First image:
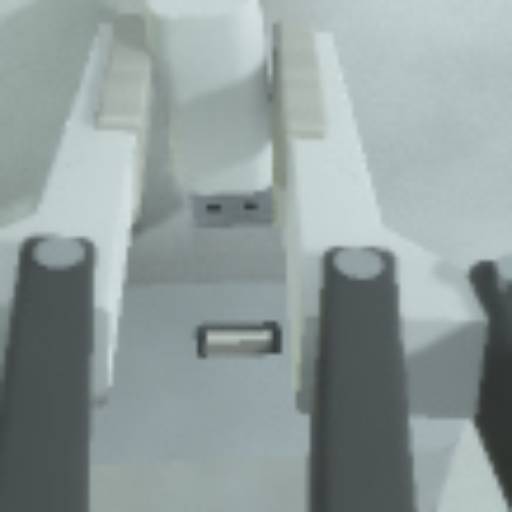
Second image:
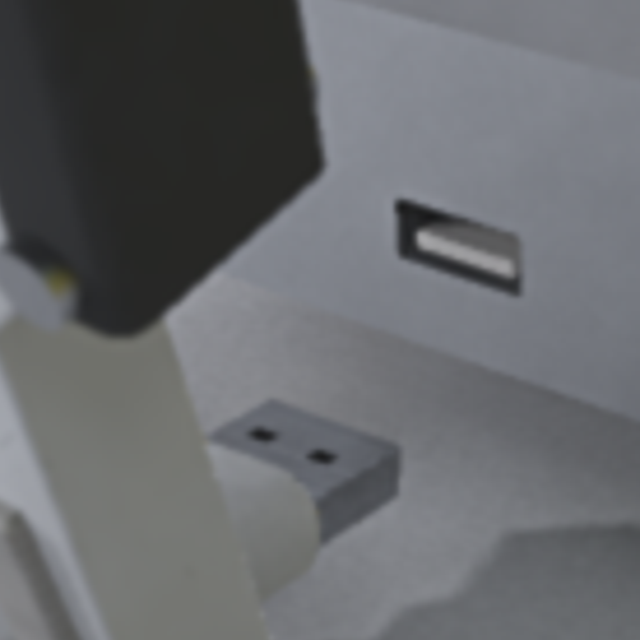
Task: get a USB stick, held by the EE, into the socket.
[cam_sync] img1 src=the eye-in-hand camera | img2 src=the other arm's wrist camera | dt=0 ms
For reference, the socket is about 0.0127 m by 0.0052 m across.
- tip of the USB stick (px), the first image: (235, 213)
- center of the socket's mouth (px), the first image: (239, 339)
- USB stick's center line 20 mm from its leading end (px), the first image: (222, 135)
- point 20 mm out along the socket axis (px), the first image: (246, 258)
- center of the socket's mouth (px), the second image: (457, 247)
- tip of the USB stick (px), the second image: (334, 447)
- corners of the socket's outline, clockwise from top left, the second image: (394, 195), (521, 236), (522, 299), (397, 257)
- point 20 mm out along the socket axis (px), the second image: (276, 337)
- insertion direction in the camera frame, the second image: [0.59, -0.40, 0.70]
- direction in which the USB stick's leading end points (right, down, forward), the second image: [0.47, -0.37, 0.80]
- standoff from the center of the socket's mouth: 15 mm
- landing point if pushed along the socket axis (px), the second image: (468, 373)
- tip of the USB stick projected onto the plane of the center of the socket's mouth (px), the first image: (230, 275)
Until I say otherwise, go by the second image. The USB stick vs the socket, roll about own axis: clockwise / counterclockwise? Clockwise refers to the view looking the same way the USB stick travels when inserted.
clockwise
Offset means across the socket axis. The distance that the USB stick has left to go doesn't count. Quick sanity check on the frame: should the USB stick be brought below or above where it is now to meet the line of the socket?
Above
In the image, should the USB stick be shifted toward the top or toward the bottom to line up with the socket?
Toward the top
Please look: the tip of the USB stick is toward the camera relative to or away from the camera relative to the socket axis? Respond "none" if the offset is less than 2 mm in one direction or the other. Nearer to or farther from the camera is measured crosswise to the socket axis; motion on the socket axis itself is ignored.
away
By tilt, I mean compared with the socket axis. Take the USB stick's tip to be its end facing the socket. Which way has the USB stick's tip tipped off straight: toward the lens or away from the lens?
Away from the lens, by 10°.
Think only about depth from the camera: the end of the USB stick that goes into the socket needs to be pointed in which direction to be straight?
Toward the camera
